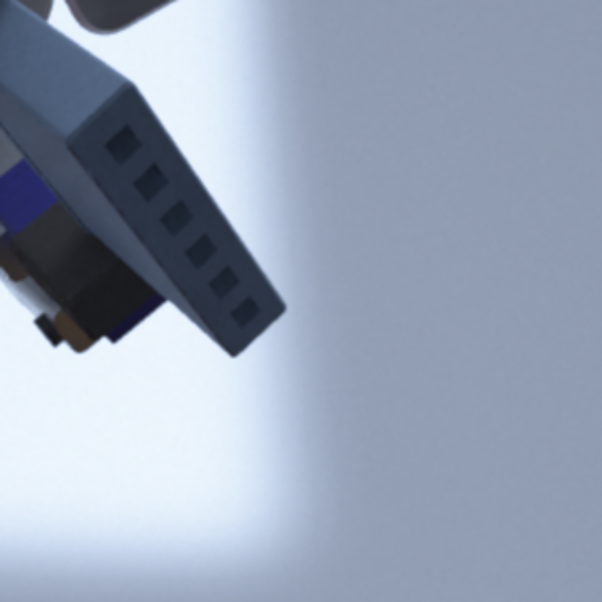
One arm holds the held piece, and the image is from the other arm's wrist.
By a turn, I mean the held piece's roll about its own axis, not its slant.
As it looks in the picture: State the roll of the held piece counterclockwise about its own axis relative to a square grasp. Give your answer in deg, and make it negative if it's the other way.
5
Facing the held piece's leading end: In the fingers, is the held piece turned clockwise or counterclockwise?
Counterclockwise
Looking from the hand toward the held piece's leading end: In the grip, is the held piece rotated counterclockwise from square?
No
